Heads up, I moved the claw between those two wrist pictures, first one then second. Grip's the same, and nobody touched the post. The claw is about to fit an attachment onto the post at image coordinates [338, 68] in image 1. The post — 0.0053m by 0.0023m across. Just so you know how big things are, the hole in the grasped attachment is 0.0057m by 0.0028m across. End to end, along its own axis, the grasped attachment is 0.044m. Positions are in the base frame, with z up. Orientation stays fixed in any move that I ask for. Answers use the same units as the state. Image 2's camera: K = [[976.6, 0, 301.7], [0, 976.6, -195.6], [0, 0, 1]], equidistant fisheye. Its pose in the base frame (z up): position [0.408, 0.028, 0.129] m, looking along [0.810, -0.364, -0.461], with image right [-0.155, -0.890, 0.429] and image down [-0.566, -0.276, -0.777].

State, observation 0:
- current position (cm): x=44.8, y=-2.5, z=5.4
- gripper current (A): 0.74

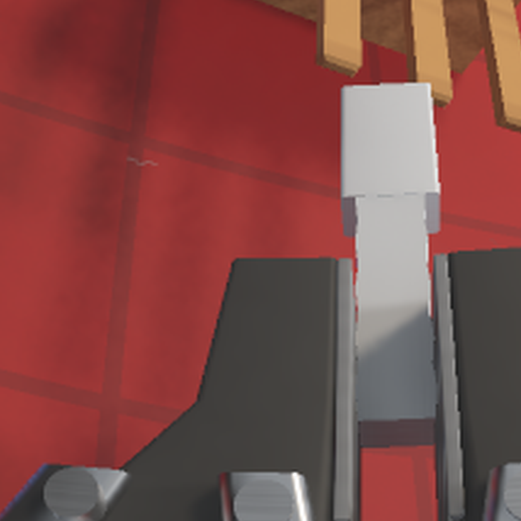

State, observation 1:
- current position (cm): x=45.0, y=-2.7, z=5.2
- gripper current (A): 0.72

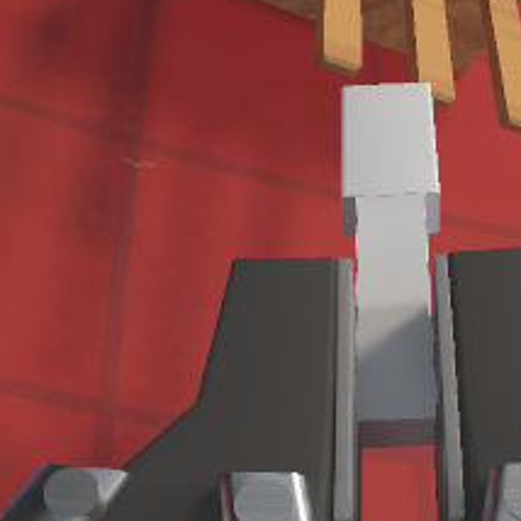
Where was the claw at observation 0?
x=44.8, y=-2.5, z=5.4
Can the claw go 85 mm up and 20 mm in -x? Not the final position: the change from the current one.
x=-2.0, y=0.0, z=8.5
